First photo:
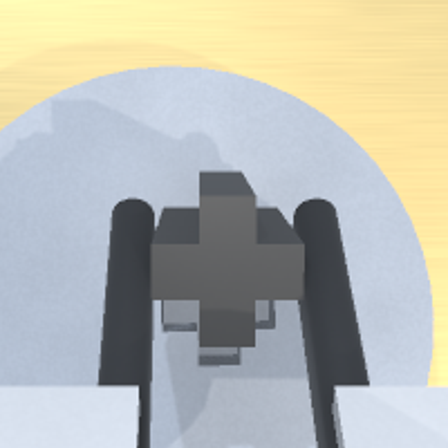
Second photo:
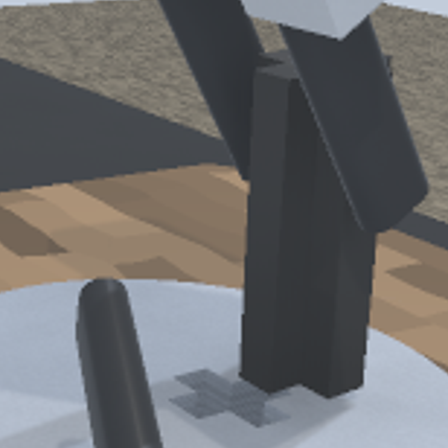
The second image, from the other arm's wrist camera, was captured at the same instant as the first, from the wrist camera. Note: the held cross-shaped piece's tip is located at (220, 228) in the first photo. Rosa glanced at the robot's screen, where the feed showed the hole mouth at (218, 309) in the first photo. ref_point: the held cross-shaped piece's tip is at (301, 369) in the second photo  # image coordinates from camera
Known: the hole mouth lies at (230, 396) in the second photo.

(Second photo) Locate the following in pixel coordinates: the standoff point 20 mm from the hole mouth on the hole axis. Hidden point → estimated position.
(247, 279)
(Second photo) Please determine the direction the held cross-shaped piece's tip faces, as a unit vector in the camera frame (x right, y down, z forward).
[0.07, 0.90, 0.43]
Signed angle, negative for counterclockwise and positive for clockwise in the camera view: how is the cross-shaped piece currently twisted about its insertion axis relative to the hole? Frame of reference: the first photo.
2°
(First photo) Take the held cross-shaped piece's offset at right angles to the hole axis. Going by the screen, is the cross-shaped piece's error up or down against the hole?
The error is up on the screen.
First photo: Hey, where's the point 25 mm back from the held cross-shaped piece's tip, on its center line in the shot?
(223, 246)
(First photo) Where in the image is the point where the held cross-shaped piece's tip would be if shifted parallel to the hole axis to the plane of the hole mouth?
(219, 228)
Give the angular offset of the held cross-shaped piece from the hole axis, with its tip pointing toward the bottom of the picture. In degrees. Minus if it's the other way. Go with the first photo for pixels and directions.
-6
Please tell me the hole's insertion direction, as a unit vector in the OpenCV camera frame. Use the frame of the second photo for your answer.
[-0.03, 0.92, 0.40]
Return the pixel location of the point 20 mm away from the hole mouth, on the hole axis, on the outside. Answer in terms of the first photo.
(221, 319)
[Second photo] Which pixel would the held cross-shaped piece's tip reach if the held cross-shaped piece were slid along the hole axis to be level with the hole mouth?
(299, 381)
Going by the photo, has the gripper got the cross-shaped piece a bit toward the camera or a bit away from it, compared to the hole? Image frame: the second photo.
A bit away from the camera, 10 mm.
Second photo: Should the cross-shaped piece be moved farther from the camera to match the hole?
No
